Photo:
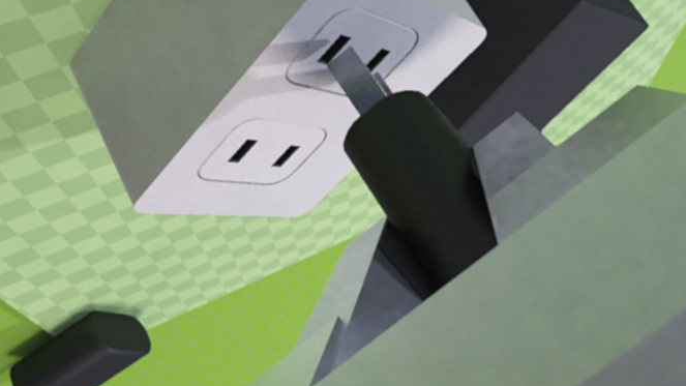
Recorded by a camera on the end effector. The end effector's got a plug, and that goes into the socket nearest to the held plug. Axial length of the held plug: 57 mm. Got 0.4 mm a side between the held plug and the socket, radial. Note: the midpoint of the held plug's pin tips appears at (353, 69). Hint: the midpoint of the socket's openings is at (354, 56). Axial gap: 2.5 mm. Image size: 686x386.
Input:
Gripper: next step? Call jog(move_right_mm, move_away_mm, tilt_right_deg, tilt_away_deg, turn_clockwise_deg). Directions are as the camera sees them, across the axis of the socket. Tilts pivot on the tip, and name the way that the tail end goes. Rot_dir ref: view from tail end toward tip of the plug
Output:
jog(1.5, 0.0, -3, 2, -18)

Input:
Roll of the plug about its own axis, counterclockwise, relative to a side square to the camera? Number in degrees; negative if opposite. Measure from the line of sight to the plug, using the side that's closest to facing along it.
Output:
8
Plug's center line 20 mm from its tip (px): (403, 141)
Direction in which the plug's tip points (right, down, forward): [-0.54, -0.78, 0.31]
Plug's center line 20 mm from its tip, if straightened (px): (399, 145)
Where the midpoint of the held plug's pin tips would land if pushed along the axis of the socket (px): (348, 60)
